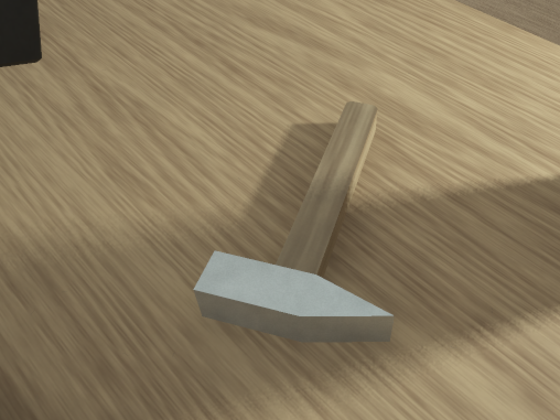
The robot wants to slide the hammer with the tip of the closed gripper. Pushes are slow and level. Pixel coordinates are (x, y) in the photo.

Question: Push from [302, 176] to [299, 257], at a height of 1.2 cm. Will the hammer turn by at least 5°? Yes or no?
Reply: Yes
